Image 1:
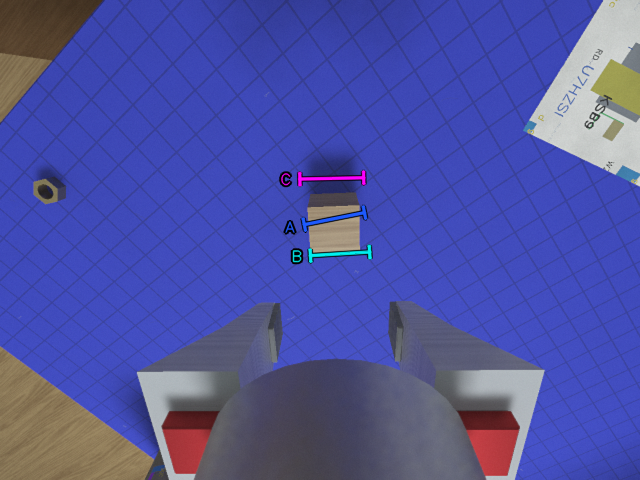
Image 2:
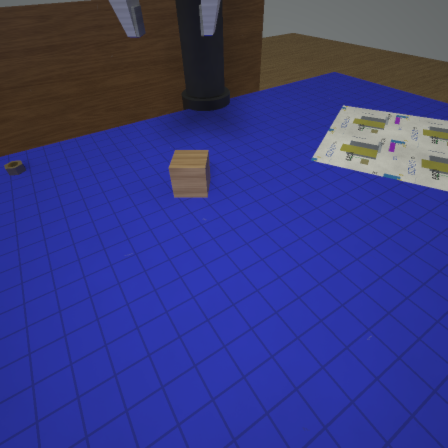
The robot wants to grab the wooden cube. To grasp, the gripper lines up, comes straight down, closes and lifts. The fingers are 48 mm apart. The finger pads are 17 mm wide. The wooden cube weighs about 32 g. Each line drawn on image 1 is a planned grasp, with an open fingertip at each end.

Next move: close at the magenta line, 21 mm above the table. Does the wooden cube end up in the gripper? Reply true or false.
false
